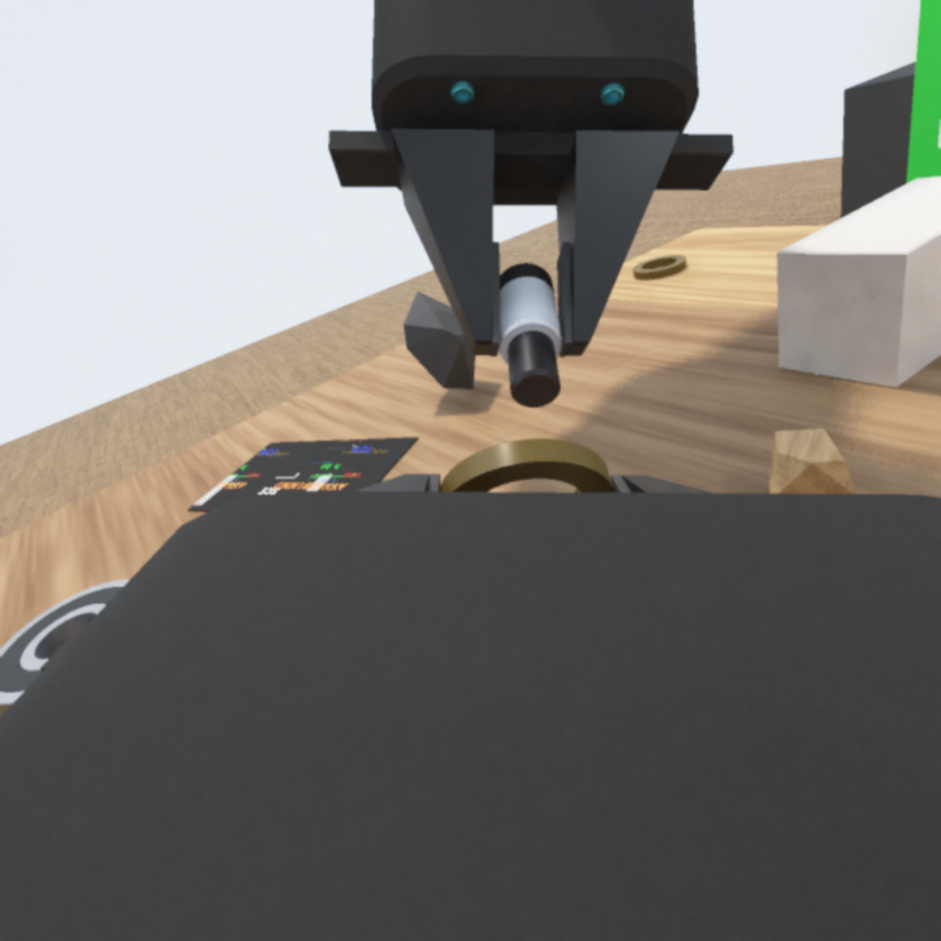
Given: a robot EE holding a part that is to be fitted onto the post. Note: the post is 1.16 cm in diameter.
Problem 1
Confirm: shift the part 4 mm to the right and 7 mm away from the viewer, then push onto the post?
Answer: No. Tilt the part's rear end 4 deg to the left and 9 deg toward the viewer, pivoting on its leading end. Then make that move, and slide it straight on.
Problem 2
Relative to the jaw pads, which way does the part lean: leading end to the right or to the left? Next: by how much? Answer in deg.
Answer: Unclear from this view: somewhere between 62 deg left and 9 deg right. A closer look or another angle would help.
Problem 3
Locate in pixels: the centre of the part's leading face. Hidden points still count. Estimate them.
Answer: [523, 487]
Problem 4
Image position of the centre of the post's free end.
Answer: [535, 391]
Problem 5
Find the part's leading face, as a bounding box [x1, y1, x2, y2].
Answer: [439, 437, 607, 527]
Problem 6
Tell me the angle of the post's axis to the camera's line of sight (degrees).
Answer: 41
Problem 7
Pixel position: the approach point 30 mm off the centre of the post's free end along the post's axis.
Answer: [547, 493]
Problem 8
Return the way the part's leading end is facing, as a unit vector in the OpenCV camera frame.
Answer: [-0.08, -0.83, 0.56]
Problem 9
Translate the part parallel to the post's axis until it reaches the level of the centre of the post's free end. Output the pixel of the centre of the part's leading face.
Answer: [513, 368]
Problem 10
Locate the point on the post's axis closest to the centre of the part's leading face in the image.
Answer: [549, 510]
